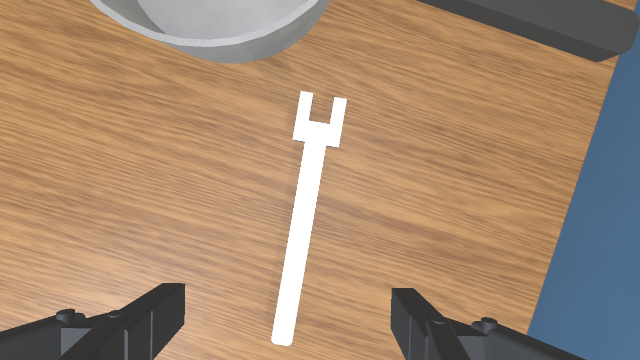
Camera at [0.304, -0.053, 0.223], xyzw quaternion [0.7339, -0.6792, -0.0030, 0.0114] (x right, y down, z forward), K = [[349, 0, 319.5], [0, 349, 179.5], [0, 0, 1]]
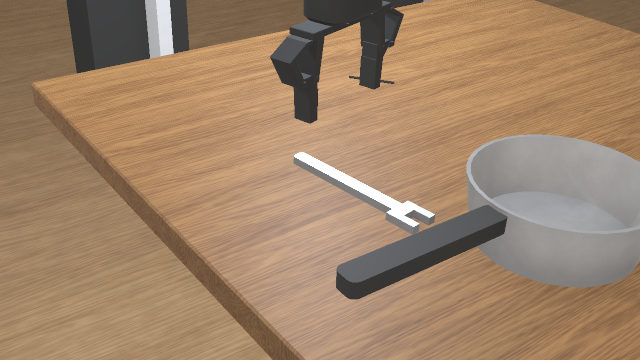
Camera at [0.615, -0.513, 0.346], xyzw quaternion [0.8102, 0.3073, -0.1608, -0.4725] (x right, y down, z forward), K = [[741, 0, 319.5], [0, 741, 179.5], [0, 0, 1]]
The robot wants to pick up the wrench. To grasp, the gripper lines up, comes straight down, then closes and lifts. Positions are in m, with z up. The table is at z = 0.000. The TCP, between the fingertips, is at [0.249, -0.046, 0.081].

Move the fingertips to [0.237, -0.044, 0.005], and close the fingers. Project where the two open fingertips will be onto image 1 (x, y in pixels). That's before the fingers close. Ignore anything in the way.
[225, 276] and [359, 279]

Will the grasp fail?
No.

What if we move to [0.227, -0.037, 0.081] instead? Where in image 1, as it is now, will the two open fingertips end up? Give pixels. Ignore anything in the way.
[159, 353] and [364, 357]

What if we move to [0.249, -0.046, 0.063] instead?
[199, 288] and [382, 292]

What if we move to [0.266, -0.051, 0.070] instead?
[208, 255] and [398, 260]

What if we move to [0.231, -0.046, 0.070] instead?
[192, 332] and [381, 336]

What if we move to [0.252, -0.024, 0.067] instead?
[147, 281] and [336, 285]

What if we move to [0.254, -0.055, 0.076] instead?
[211, 288] and [409, 292]

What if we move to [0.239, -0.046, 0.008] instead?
[228, 274] and [364, 277]
